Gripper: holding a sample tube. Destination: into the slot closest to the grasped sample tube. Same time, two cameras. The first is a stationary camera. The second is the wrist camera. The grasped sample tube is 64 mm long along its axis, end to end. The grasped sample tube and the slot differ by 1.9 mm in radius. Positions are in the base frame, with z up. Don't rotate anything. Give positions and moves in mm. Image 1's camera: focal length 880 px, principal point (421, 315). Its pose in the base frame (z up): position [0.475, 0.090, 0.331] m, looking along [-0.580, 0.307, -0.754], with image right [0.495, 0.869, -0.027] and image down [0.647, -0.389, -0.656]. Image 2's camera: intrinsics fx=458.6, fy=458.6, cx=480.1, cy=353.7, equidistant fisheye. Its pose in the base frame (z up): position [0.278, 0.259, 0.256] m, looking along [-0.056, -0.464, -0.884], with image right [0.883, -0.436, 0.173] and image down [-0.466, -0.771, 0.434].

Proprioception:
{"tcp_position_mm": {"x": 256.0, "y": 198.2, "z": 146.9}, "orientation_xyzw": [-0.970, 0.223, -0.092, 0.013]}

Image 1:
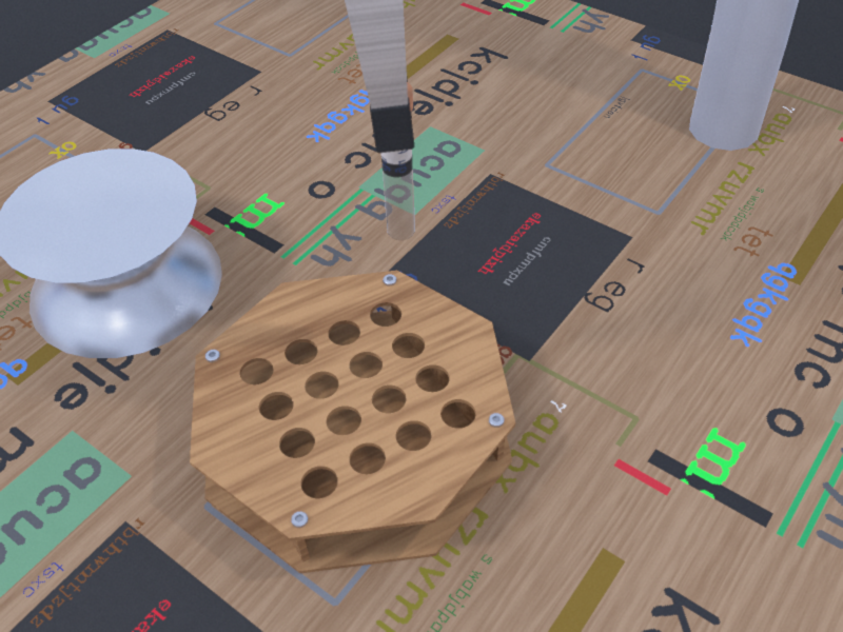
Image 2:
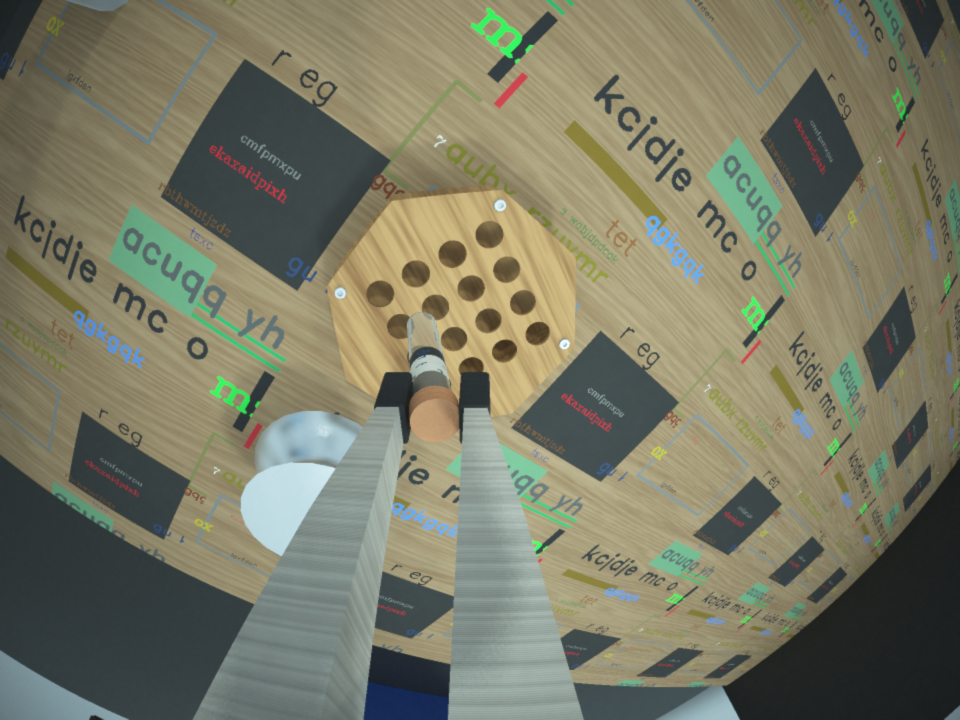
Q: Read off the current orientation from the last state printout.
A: [-0.970, 0.223, -0.092, 0.013]

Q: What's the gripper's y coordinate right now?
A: 198.2 mm

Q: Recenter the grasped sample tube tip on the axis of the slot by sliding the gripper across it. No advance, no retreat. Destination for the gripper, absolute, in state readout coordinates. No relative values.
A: {"x": 256.8, "y": 198.0, "z": 146.9}
